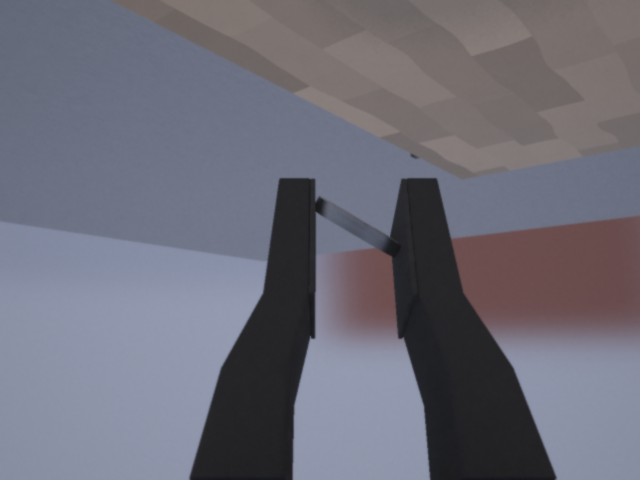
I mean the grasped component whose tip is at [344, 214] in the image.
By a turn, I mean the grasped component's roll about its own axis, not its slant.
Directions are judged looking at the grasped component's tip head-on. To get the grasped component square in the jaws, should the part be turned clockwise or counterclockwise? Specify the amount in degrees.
clockwise, 30.4°

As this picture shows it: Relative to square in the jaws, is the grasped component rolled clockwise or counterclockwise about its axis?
clockwise

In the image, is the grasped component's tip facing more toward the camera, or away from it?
away
